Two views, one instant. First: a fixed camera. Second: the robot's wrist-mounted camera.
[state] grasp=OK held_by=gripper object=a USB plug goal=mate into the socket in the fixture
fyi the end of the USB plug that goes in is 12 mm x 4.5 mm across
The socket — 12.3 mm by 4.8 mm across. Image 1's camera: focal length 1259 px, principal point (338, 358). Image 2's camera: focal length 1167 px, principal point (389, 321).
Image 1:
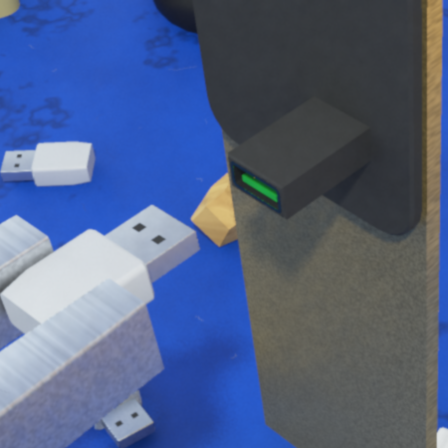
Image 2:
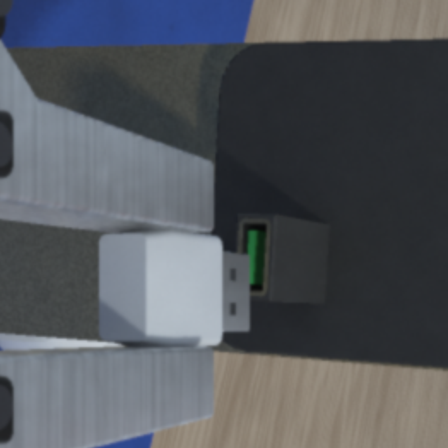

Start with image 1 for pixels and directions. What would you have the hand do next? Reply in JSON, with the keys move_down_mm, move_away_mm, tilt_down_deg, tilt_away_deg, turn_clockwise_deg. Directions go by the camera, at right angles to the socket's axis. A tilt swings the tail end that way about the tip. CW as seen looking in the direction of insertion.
{"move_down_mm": 2.1, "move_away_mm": 11.5, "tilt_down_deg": 0, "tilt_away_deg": 0, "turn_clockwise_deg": 4}
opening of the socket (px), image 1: (255, 187)
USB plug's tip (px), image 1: (176, 226)
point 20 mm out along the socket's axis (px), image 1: (177, 240)
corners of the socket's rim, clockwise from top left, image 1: (232, 164), (276, 191), (279, 210), (235, 183)
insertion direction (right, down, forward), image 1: [0.70, -0.56, 0.45]
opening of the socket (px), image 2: (253, 257)
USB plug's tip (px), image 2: (237, 292)
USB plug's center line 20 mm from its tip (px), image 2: (170, 289)
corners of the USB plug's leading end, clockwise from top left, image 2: (224, 255), (250, 254), (250, 330), (224, 330)
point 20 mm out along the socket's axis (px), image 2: (197, 251)
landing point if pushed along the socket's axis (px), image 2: (300, 295)
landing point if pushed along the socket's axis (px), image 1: (274, 160)
